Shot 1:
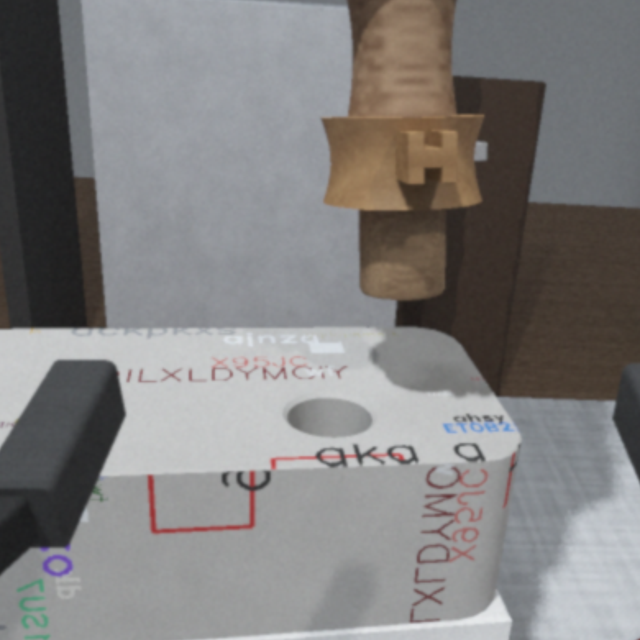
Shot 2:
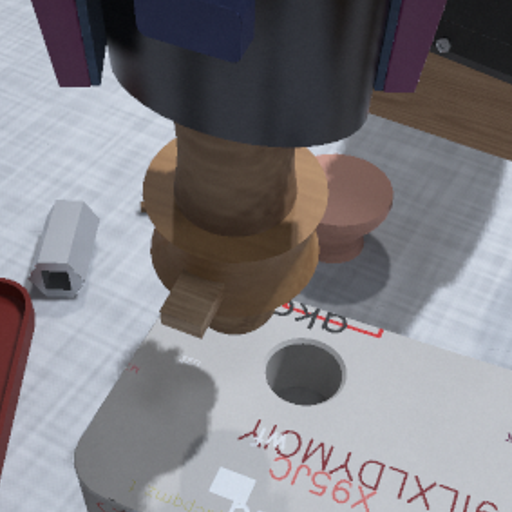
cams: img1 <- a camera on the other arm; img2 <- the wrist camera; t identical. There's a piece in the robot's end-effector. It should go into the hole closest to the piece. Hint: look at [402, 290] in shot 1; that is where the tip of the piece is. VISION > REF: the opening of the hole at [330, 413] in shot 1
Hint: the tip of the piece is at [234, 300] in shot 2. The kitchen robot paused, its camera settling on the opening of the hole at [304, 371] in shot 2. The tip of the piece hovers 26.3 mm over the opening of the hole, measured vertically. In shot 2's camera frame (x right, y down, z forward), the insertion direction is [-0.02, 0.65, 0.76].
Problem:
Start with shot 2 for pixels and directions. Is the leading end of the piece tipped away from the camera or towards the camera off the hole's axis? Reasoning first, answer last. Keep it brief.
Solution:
If it were straight, the piece would be seen about 42° from end-on
It's seen about 34° from end-on
Its back end leans 42 - 34 = 8° towards the camera, so its leading end points away from the camera
So: away

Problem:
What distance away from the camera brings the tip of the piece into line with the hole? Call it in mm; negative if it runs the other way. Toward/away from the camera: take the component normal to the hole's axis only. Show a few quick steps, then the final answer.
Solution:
Shot 2: leading end at [234, 300], hole at [304, 371]
Shot 1: leading end at [402, 290], hole at [330, 413]
Let g be the gap along the axis, d the offset away from shot 2's camera, and s the offset to the right in shot 2
s ≈ -17.1 mm
In shot 2 it looks 13.5 mm out along the axis: 0.6 g + 0.8 d + 0.06 s = 13.5
In shot 1 it looks 27.6 mm out along the axis: 0.88 g - 0.43 d - 0.22 s = 27.6
Solving: g = 26.3 mm, d = -1.6 mm
So: 1.6

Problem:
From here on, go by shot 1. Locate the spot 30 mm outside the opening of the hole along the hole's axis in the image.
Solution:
[336, 285]

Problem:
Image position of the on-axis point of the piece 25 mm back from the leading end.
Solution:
[402, 173]

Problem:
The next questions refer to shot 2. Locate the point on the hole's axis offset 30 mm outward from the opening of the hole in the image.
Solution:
[313, 287]

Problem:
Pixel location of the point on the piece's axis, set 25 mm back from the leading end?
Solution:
[235, 228]

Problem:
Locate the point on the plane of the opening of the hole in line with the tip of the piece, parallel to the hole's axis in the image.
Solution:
[234, 372]

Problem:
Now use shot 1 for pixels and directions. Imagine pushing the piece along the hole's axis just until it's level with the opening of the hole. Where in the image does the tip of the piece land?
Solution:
[392, 397]
